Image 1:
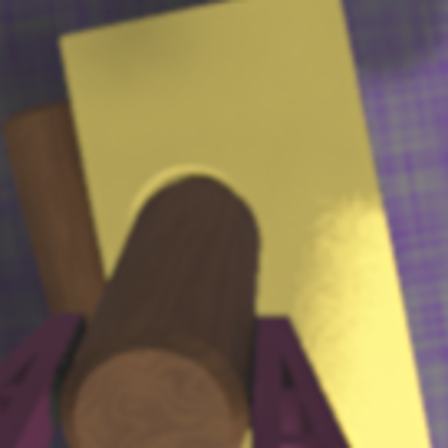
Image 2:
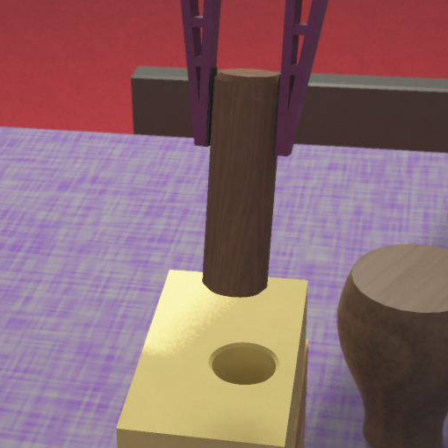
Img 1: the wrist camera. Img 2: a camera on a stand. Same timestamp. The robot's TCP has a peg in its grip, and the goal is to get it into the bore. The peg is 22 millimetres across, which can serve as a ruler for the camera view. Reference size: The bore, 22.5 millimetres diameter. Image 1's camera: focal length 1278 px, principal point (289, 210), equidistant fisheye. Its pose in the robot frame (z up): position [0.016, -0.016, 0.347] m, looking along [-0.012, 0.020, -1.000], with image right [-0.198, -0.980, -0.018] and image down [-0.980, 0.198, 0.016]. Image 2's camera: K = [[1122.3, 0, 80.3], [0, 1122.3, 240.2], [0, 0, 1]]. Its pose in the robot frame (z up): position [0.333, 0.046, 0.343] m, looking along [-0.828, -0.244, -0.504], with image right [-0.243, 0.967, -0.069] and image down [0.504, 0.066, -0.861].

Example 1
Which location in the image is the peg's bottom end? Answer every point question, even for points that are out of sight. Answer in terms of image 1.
(196, 238)
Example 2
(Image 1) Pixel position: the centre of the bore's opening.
(191, 230)
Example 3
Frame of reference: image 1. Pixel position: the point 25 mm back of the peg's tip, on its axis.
(184, 286)
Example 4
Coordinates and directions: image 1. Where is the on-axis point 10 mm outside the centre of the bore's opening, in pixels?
(186, 231)
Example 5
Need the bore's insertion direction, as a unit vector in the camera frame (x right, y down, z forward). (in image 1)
[0.02, -0.02, 1.00]
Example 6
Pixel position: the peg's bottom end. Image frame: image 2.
(234, 288)
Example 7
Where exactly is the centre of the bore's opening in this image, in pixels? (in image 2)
(243, 363)
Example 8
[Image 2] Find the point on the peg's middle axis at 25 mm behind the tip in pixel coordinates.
(239, 217)
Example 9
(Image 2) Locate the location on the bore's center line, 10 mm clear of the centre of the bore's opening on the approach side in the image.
(243, 339)
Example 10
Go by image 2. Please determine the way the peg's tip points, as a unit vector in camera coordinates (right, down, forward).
[-0.03, 0.96, 0.29]
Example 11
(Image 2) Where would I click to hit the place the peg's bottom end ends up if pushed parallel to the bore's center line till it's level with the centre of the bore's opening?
(234, 359)
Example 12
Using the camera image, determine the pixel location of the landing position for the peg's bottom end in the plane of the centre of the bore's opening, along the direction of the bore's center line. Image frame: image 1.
(210, 232)
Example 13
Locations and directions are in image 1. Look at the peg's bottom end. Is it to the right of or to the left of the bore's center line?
right
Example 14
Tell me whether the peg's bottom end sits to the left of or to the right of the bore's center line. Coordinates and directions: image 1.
right
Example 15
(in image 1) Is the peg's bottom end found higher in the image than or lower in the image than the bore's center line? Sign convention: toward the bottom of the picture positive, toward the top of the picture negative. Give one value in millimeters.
+0.5
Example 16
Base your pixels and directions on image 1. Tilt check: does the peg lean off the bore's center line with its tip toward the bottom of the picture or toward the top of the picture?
up
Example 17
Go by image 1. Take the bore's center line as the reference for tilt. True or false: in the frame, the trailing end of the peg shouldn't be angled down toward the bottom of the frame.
True
